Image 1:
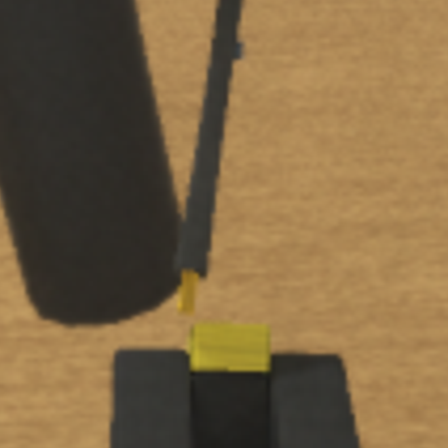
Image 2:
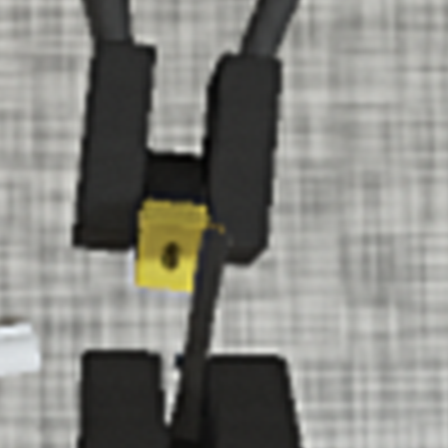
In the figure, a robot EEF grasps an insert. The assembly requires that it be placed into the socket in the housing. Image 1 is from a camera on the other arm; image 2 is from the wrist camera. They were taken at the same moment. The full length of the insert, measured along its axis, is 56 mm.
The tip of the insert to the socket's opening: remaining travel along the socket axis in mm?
1.3 mm
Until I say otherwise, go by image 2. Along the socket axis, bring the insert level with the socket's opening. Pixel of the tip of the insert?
(214, 232)
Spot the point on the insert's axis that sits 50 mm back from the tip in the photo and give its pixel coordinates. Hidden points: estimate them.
(182, 435)
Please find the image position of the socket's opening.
(171, 257)
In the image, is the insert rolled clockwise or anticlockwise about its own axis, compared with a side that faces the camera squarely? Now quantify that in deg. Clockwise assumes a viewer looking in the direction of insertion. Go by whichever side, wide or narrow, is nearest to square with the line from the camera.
Unclear from this view: somewhere between 11.0 degrees clockwise and 31.0 degrees anticlockwise. I'd look again from closer, or from another side.
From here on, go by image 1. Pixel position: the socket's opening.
(228, 328)
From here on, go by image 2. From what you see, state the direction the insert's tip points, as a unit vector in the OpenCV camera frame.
[0.18, -0.46, 0.87]
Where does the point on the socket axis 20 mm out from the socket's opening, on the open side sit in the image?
(173, 330)
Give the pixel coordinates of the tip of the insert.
(215, 237)
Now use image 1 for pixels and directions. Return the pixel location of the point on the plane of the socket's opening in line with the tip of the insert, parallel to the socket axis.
(185, 322)
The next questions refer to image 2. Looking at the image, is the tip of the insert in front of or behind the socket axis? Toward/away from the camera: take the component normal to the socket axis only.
in front
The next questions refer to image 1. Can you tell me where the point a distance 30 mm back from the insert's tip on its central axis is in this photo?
(219, 78)
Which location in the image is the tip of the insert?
(185, 312)
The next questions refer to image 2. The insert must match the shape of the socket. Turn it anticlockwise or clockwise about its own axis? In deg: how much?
Unclear from this view: probably between 32.0 degrees clockwise and 9.0 degrees anticlockwise. I'd look again from closer, or from another side.
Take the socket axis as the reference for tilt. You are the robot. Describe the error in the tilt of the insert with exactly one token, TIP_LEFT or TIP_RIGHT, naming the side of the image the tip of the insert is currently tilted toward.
TIP_RIGHT
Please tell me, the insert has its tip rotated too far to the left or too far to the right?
Too far to the right.
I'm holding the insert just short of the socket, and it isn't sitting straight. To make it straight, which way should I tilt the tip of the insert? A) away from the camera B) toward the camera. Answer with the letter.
B
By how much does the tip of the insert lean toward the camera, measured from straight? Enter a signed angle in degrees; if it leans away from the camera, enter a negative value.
-1.5°
